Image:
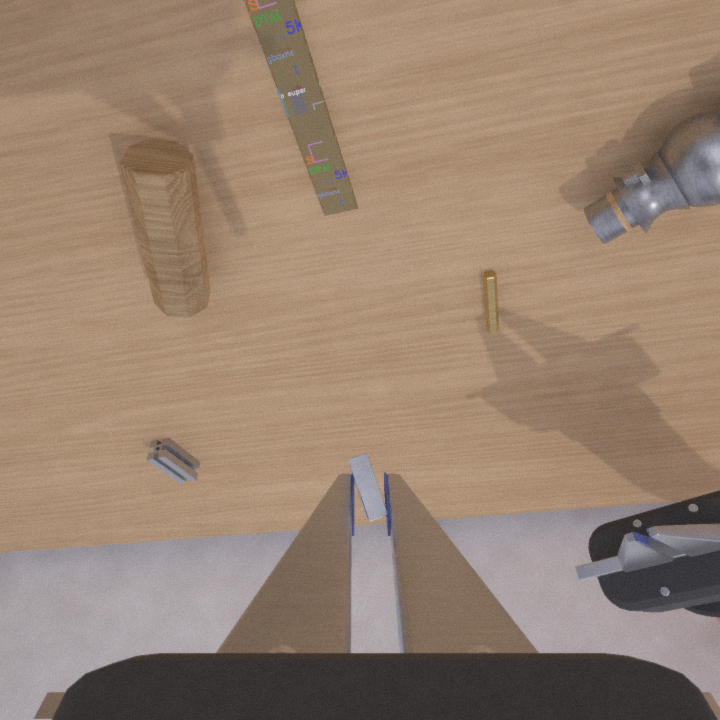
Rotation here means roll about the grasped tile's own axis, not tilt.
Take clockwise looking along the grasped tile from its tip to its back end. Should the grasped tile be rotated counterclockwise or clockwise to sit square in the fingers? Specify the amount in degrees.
19° counterclockwise
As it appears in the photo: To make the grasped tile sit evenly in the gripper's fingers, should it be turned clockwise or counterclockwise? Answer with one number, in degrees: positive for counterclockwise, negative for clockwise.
-19
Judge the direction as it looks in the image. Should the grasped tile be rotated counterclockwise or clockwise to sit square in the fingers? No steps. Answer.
Clockwise
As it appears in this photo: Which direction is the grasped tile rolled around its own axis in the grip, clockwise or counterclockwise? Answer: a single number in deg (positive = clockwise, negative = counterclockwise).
-19
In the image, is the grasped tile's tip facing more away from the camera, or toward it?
Away
